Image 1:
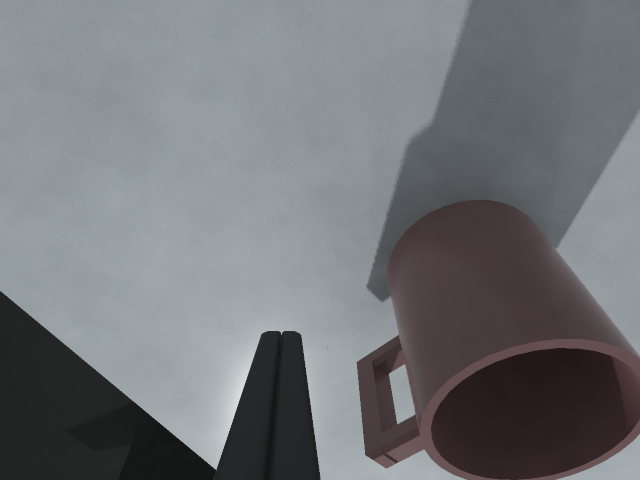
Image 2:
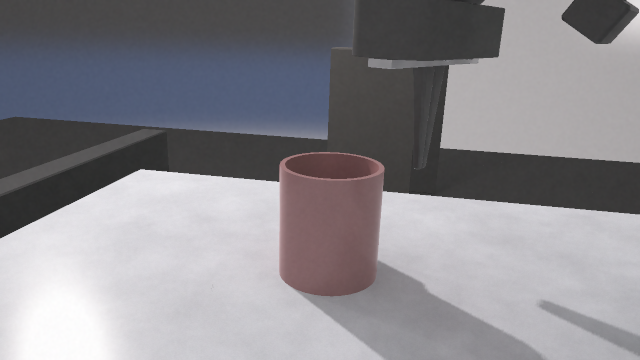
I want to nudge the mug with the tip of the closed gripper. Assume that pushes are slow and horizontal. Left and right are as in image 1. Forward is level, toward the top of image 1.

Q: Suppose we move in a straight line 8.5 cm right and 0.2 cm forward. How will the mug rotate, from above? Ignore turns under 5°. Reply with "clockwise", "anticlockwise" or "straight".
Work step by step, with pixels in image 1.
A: The push goes from (281, 335) to (560, 328).
In image 1, it goes mostly right.
The center of mass is at (475, 328). Projected to the push's height, it's at (504, 397).
The push's line passes above the center of mass.
Pushing right, above the center of mass, turns it clockwise.
Answer: clockwise

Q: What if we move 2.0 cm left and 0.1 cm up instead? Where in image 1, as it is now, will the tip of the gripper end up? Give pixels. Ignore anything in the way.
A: (214, 338)

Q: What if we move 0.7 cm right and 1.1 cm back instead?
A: (305, 359)

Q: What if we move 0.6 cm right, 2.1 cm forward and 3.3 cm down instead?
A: (302, 220)

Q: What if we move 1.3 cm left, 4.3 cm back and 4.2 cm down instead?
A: (263, 339)

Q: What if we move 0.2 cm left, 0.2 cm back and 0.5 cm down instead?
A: (276, 330)

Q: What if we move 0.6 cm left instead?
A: (261, 334)

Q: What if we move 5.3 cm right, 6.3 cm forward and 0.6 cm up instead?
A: (505, 147)

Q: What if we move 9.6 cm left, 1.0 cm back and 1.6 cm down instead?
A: (9, 323)
